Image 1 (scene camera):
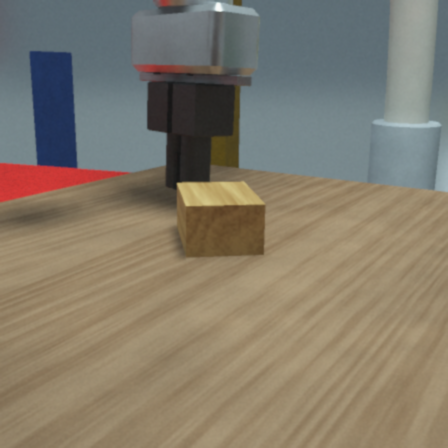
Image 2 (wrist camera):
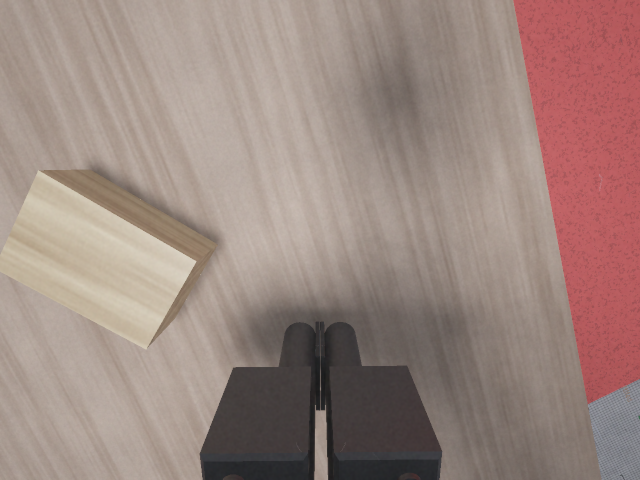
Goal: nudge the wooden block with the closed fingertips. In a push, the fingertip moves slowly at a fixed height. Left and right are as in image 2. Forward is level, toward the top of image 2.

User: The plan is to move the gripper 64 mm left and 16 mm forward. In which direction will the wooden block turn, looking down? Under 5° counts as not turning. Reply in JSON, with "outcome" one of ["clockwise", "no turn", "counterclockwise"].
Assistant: {"outcome": "clockwise"}
